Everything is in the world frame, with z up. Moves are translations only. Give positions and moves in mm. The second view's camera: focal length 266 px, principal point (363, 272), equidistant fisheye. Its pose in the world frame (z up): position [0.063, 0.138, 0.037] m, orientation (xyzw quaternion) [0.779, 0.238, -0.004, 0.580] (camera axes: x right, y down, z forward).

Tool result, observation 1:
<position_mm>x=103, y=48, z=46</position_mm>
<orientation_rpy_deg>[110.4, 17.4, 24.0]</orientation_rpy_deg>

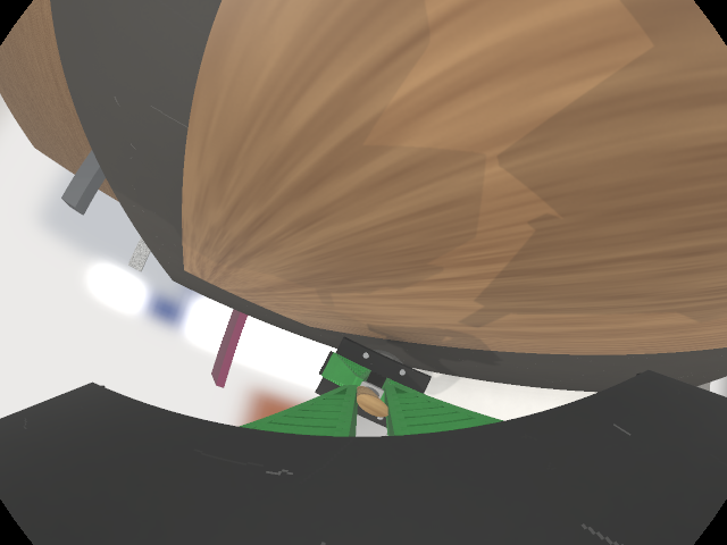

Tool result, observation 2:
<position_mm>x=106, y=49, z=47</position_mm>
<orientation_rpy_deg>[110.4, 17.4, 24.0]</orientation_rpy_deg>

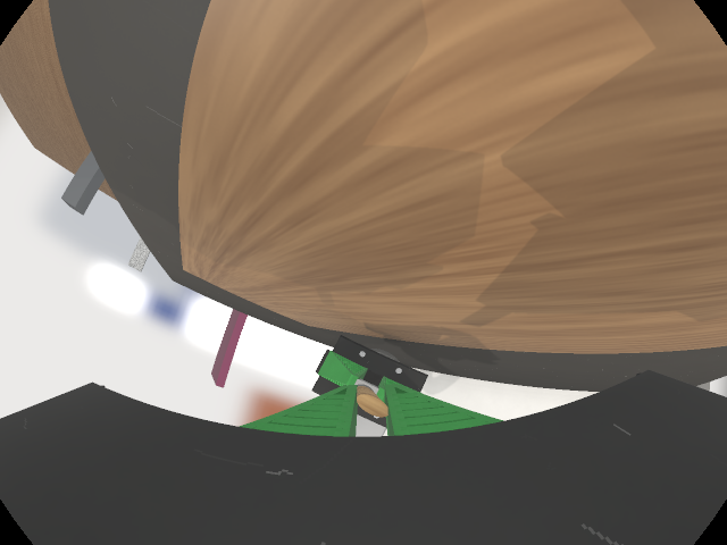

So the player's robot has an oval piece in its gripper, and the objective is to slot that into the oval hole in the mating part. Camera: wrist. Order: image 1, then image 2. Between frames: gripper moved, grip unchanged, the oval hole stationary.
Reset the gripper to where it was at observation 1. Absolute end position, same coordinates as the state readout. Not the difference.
x=103, y=48, z=46
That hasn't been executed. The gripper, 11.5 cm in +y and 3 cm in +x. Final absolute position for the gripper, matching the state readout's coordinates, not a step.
x=136, y=164, z=47
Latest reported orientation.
[110.4, 17.4, 24.0]
